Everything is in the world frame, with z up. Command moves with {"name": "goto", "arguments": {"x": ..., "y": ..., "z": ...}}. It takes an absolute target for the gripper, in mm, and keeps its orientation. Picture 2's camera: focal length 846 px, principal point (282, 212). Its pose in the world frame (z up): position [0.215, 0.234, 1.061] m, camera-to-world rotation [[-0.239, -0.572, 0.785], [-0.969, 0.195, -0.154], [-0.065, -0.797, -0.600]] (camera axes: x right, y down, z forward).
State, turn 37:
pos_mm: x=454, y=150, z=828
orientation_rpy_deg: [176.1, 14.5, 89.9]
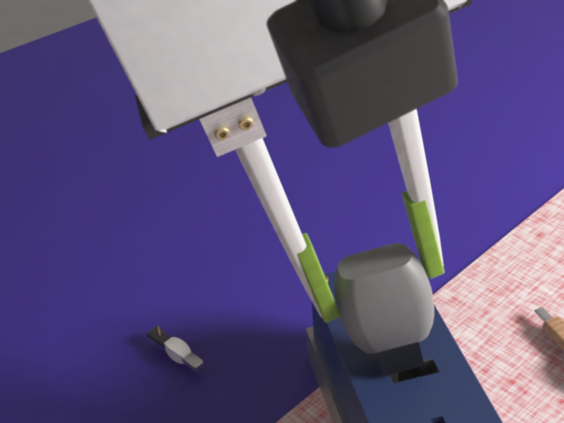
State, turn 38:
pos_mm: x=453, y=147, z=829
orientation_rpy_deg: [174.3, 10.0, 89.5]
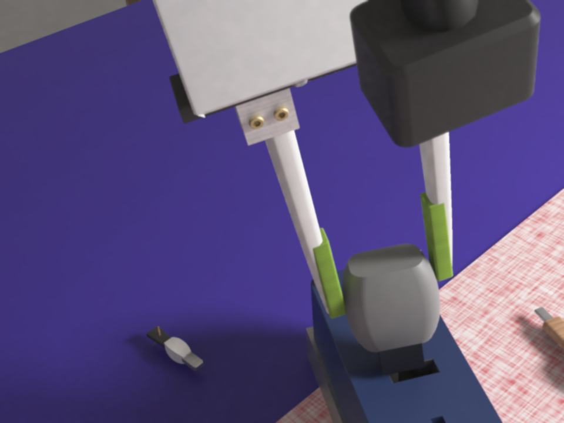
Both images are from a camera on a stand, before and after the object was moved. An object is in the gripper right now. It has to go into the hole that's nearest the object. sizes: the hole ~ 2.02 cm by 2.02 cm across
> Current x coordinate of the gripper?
453 mm

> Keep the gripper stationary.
{"name": "goto", "arguments": {"x": 453, "y": 147, "z": 829}}

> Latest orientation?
[174.3, 10.0, 89.5]

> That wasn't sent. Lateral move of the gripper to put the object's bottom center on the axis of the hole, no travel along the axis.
{"name": "goto", "arguments": {"x": 453, "y": 143, "z": 829}}

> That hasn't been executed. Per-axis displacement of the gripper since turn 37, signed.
x=-1, y=-3, z=1
